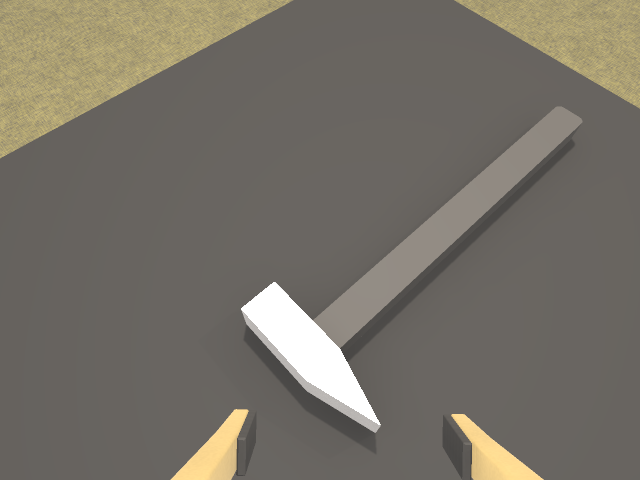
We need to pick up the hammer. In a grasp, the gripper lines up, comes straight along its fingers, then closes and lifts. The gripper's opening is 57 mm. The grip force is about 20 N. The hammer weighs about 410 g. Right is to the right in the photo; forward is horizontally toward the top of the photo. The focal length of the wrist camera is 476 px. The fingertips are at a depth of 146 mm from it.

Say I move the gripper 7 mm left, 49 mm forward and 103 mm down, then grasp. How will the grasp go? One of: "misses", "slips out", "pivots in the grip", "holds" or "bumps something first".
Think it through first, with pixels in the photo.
Open fingertips: [270, 362] and [374, 364]
Their height above the table: 14 mm
Way in: clear.
The fingers overlap it by 15 mm from their tips.
Width at the pads: 40 mm
Once gripped, the pads press on it about 10° from head-on.
Weight: about 410 g
Center of mass: [330, 327]
The pads can hold that.
Answer: holds
